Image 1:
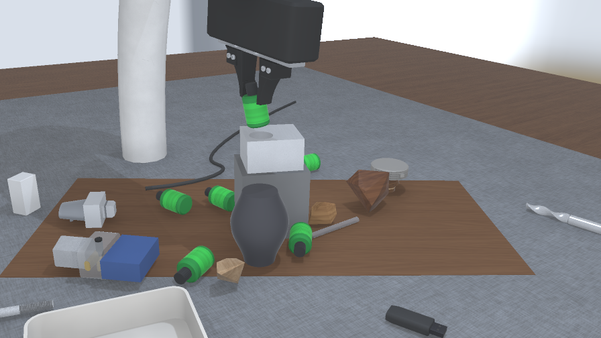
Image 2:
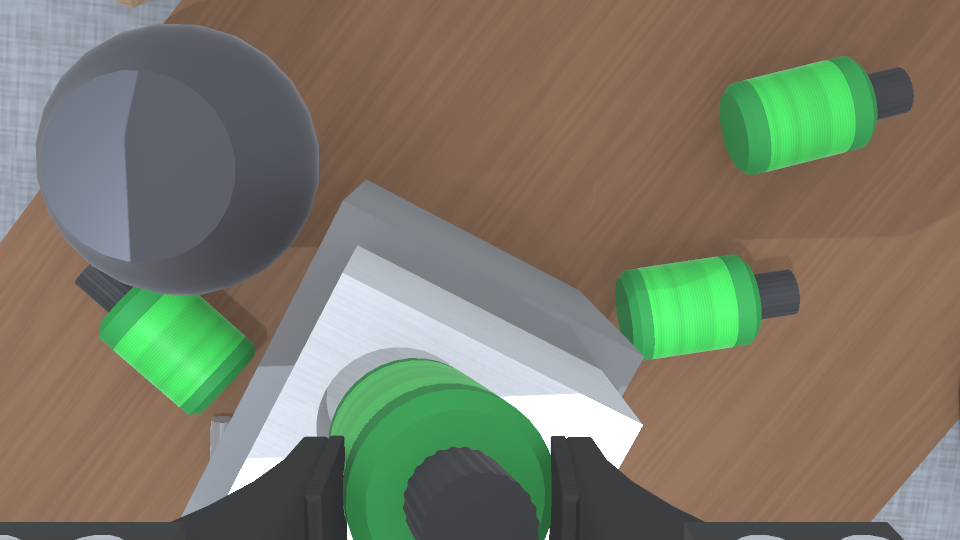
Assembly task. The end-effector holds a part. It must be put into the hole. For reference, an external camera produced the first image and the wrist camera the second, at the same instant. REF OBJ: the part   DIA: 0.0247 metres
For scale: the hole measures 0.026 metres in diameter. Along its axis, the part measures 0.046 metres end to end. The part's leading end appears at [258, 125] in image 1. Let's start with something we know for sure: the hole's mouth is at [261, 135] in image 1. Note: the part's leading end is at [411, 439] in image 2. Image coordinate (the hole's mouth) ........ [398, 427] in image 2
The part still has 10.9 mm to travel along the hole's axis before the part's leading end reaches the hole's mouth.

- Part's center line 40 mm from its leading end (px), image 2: [468, 515]
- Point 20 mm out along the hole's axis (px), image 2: [395, 471]
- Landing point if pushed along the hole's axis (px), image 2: [412, 418]
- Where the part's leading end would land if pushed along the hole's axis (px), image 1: [258, 134]
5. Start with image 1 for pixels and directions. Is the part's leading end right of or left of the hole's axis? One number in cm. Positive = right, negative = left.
-0.24
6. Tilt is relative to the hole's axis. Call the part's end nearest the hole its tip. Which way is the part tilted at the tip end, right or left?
Right
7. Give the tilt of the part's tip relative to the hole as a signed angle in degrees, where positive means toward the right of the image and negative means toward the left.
+11°
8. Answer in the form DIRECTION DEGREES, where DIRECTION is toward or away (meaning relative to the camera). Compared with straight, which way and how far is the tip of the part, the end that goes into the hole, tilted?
toward 3
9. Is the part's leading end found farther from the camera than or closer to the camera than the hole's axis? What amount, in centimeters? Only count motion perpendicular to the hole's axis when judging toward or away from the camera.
Farther, 0.08 cm
